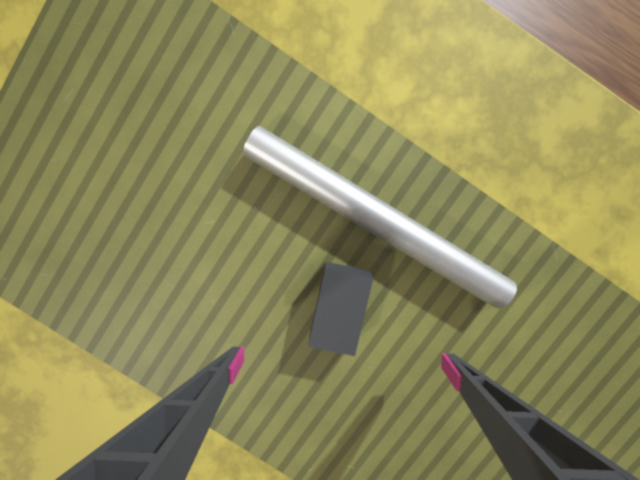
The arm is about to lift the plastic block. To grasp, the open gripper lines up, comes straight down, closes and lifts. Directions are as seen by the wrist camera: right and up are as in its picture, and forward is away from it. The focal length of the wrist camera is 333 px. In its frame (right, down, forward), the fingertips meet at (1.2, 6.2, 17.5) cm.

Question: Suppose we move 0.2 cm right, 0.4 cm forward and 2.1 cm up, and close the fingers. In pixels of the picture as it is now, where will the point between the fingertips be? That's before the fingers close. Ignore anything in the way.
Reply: (345, 316)

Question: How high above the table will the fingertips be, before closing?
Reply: 2.4 cm

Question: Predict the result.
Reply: The fingers miss it, and close on air.

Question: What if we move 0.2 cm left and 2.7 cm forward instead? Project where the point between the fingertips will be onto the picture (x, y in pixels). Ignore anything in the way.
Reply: (335, 341)

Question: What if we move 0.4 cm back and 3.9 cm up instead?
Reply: (342, 283)

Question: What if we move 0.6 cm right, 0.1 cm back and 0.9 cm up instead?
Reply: (354, 340)
